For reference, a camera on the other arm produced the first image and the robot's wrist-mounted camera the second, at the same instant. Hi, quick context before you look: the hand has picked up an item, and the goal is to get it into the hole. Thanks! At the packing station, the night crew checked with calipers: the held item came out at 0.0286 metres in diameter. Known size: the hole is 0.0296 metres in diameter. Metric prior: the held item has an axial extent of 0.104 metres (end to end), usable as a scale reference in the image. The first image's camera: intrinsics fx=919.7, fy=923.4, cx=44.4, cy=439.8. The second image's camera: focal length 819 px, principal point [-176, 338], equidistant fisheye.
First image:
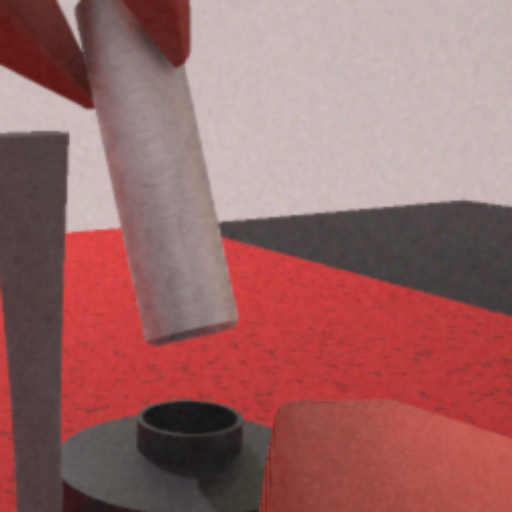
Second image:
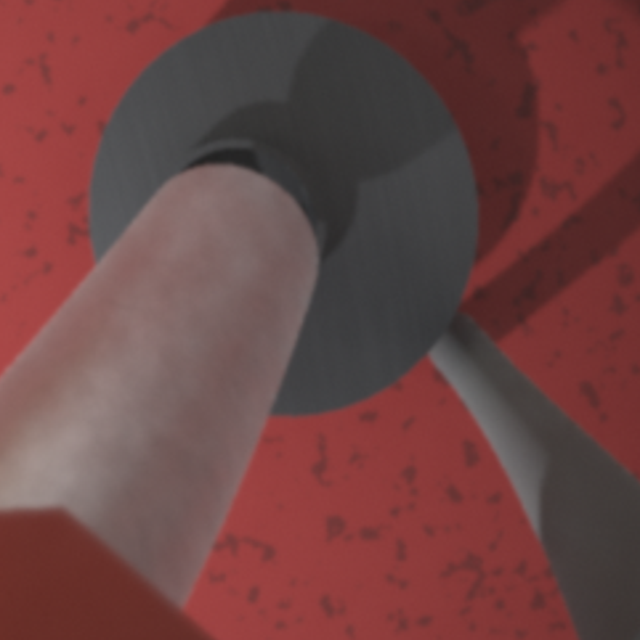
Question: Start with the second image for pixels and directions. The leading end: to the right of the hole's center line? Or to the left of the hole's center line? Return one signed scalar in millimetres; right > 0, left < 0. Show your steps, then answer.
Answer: Leading end at [230, 248], hole at [238, 228]
Gap along the axis ≈ 25.2 mm
Pushed straight in, it lands at [232, 228]
Its miss has a component of 5.5 px left
Scale that way ≈ 5.32 px/mm
Offset = 5.5 / 5.32 = 1.0 mm
Answer: -1.0
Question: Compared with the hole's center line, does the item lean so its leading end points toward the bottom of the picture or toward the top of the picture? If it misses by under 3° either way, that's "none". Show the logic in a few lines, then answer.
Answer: Leading end at [230, 248]
50 mm back along its center line: [113, 446]
If it were straight, that would be at [221, 324]
The difference has a component of 148.6 px toward the bottom of the picture
At about 9.4 px/mm, that's 148.6 / 9.4 = 15.8 mm
Its back end leans asin(15.8 / 50) = 18° that way, so its leading end points toward the top of the picture
Answer: Up
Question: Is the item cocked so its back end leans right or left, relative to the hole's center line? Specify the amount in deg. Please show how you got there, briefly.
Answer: Leading end at [230, 248]
50 mm back along its center line: [113, 446]
If it were straight, that would be at [221, 324]
The difference has a component of 93.3 px left
At about 9.65 px/mm, that's 93.3 / 9.65 = 9.7 mm
Its back end leans asin(9.7 / 50) = 11° that way, so its leading end points right
Answer: Left, 11°
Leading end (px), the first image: [193, 337]
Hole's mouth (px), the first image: [189, 417]
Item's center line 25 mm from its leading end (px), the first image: [175, 256]
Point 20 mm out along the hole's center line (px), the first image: [191, 355]
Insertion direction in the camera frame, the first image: [0.03, 0.93, 0.37]
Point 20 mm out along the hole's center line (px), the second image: [237, 244]
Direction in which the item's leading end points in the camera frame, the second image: [0.62, -0.51, 0.60]
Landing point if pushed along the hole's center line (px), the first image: [190, 415]
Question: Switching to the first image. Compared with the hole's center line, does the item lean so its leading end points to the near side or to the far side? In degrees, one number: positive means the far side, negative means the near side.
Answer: -17
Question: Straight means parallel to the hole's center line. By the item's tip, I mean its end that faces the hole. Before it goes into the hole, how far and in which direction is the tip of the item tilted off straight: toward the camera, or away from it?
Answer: 17° toward the camera
